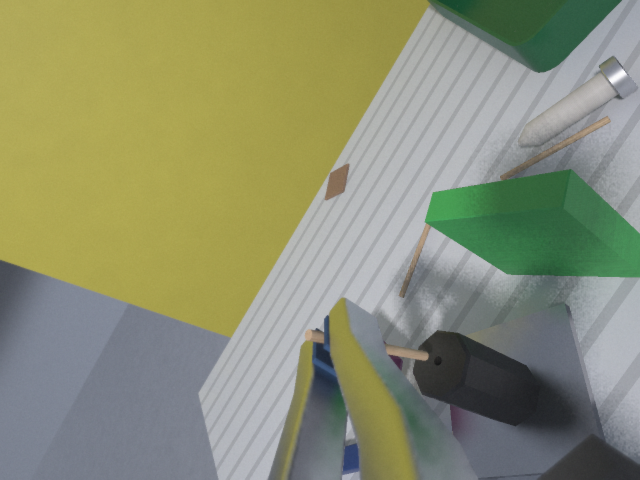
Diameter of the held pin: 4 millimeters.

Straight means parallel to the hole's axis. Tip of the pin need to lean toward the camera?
Yes
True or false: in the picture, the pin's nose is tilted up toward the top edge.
True
